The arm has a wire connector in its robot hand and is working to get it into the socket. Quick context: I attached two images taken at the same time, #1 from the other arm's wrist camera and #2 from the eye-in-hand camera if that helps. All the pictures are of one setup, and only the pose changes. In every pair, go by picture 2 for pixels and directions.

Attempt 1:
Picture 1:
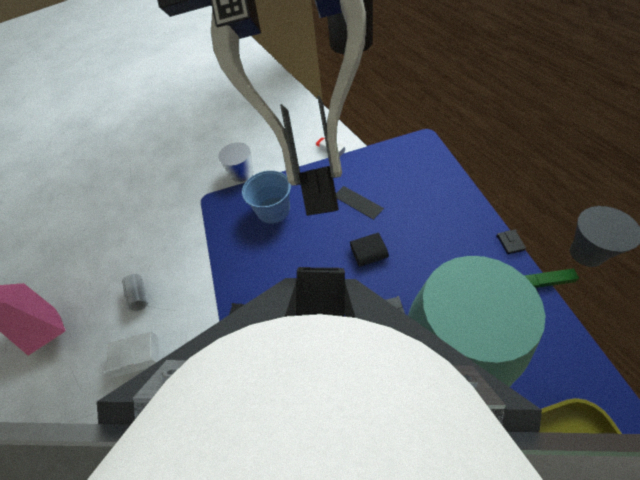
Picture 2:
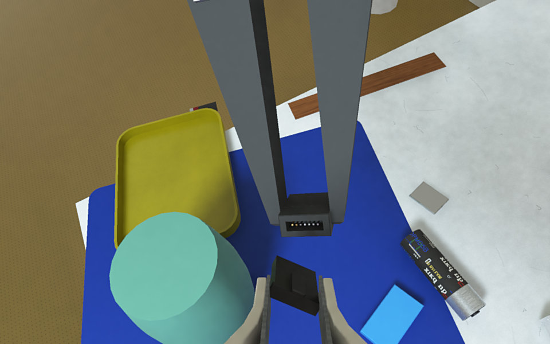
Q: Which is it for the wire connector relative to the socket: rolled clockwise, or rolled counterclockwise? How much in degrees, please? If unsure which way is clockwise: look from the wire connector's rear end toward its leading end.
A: 32° clockwise

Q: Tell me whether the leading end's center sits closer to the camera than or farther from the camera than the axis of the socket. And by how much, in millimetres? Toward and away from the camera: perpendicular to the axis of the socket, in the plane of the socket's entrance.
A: 4.7 mm farther

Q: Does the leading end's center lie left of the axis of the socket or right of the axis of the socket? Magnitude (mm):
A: 1.8 mm right

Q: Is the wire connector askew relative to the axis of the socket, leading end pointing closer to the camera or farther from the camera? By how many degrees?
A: 6° farther

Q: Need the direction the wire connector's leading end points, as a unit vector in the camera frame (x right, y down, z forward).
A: [0.04, -0.27, 0.96]

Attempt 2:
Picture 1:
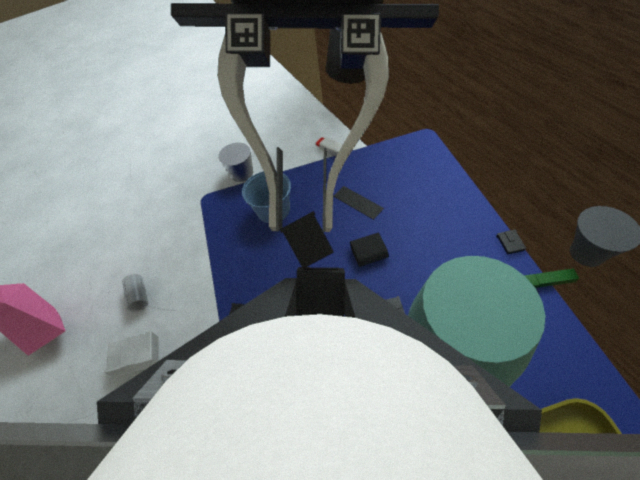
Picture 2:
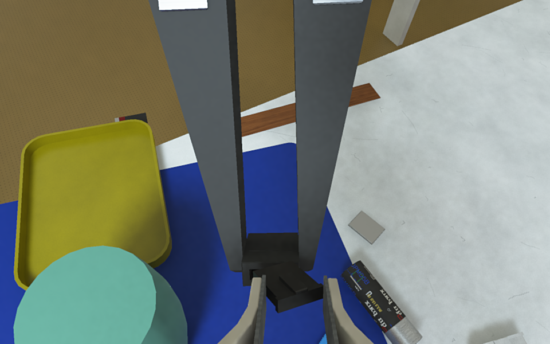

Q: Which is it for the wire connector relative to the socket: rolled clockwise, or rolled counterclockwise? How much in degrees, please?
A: 1° clockwise

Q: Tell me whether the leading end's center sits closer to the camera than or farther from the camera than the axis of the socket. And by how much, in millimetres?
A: 5.0 mm closer

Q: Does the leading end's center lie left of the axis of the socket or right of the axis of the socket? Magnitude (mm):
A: 0.6 mm right

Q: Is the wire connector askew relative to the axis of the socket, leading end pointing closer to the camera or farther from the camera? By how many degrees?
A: 3° farther

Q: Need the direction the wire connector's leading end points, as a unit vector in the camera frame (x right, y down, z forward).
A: [-0.46, -0.23, 0.86]

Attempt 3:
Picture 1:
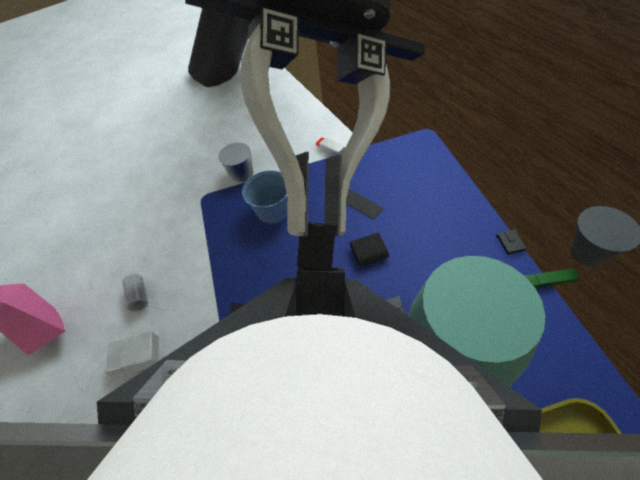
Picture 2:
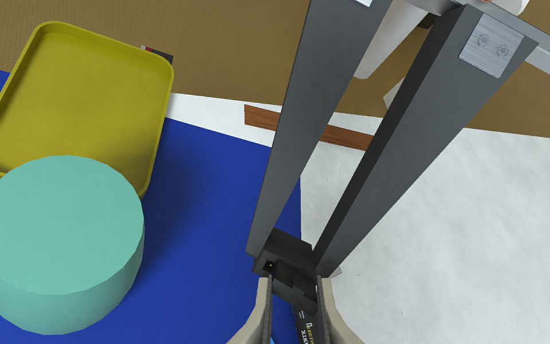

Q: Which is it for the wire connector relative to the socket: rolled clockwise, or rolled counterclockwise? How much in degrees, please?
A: 4° clockwise

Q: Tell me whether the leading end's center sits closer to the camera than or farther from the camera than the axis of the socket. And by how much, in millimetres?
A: 0.3 mm closer

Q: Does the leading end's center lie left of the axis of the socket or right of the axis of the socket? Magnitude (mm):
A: 3.8 mm right

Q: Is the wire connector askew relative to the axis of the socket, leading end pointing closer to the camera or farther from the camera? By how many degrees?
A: 7° farther

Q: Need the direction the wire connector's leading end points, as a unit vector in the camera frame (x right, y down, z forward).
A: [0.04, -0.12, 0.99]

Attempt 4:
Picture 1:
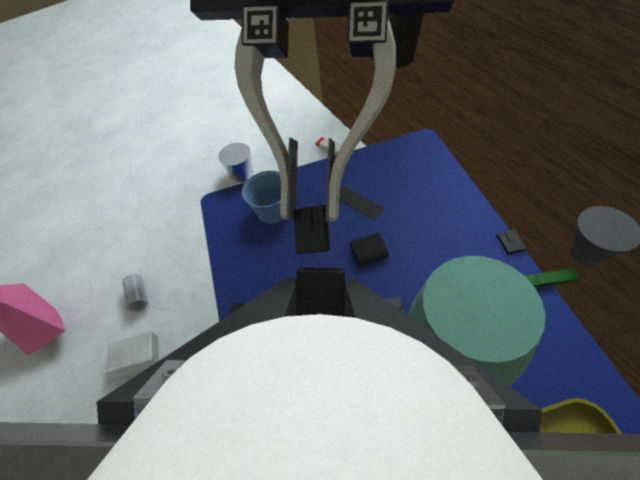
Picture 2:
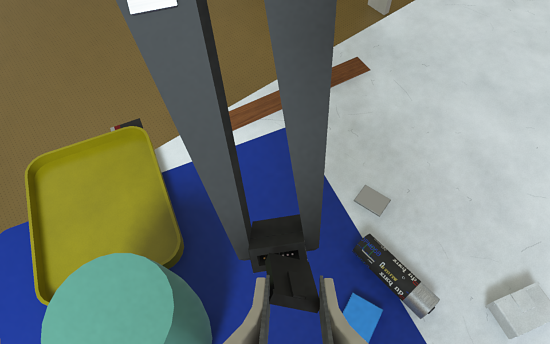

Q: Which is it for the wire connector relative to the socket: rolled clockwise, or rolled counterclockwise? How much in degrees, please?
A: 30° clockwise

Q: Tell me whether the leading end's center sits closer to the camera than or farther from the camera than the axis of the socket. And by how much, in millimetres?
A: 3.7 mm closer

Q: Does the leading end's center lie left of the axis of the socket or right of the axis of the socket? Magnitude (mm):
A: 3.5 mm right

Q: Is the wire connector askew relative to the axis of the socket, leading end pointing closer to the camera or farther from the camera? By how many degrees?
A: 9° closer

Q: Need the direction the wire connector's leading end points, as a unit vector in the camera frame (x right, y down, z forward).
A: [-0.11, -0.45, 0.88]

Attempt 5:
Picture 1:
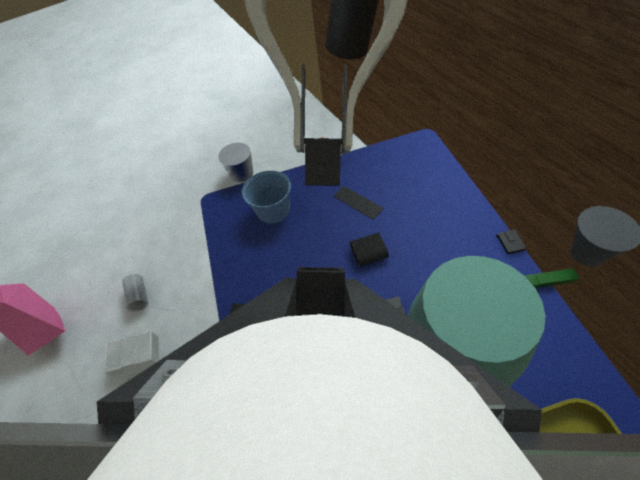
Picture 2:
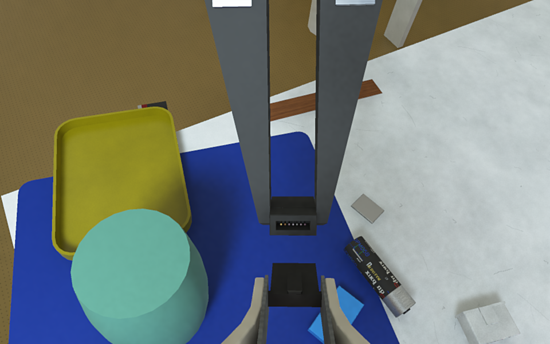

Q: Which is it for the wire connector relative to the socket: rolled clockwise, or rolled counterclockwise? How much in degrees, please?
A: 0°

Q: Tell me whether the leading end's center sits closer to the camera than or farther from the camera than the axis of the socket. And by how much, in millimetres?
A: 0.0 mm

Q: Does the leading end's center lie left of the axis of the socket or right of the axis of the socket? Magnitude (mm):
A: 0.0 mm

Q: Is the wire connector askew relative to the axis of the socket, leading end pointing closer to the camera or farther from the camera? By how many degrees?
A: 0°

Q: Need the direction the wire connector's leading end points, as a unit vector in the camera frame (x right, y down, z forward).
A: [0.04, -0.27, 0.96]
